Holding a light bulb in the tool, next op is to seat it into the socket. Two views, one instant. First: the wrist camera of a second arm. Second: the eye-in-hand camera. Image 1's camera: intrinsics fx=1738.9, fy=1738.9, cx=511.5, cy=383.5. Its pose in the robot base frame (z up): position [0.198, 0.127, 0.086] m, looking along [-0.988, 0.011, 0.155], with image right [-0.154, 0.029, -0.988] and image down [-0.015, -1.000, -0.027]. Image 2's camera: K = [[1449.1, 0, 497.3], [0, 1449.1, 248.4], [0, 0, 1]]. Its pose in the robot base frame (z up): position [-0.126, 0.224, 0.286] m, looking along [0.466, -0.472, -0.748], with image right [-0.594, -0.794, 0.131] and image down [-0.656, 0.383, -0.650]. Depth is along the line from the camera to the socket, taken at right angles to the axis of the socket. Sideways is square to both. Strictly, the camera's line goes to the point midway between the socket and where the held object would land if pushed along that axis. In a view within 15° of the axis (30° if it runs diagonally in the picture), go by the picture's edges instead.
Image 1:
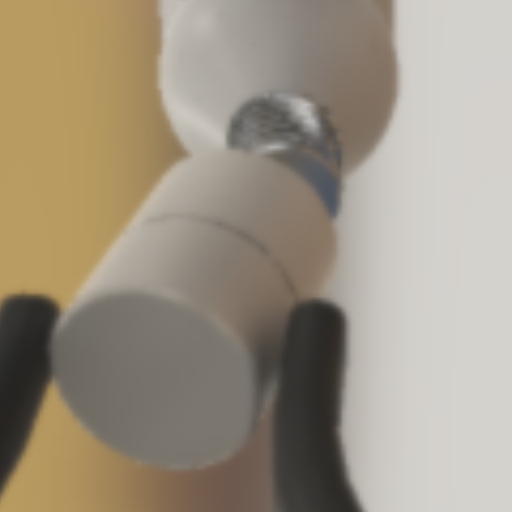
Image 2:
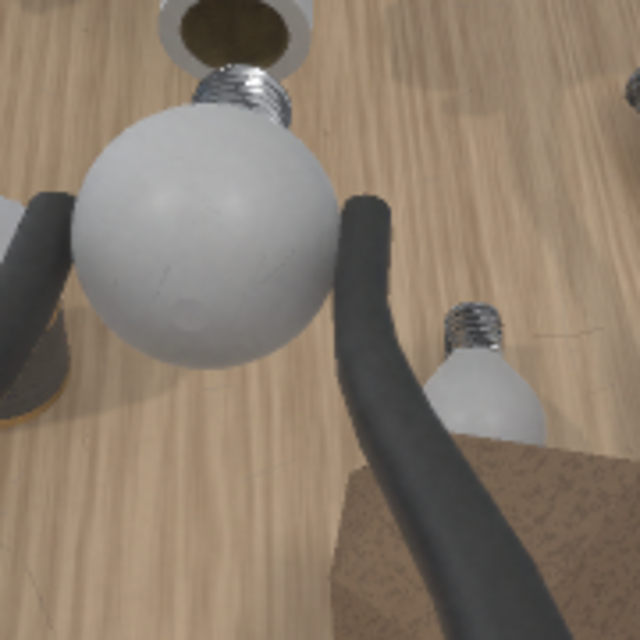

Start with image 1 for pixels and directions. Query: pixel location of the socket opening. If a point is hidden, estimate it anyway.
[243, 237]

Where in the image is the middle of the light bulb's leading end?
[285, 196]

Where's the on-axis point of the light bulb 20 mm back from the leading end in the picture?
[282, 118]

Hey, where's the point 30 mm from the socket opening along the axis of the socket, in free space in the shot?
[314, 121]

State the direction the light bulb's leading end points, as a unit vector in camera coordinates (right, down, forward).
[0.12, 0.58, -0.80]

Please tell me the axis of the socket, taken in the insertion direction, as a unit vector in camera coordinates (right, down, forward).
[-0.17, 0.55, -0.82]

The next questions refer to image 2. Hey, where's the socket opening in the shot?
[234, 34]

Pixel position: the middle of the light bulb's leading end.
[242, 107]

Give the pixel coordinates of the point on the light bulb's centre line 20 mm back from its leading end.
[223, 183]

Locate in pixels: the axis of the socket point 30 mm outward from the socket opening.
[217, 192]

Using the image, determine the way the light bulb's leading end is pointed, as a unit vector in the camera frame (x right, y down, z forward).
[-0.02, -0.56, 0.83]

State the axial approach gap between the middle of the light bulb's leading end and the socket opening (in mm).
13.8 mm

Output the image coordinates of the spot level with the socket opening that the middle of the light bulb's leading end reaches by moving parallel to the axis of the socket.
[249, 38]

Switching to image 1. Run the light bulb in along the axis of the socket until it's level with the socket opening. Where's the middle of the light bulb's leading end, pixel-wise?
[250, 254]

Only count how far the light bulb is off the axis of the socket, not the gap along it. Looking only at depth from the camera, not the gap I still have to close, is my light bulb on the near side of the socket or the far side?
It's on the far side.

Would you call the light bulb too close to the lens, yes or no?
No

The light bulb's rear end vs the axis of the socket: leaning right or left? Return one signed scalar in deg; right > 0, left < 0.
-15.5

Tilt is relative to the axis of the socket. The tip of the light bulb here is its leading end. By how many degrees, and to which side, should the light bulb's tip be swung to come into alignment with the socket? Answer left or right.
15.5 degrees, left
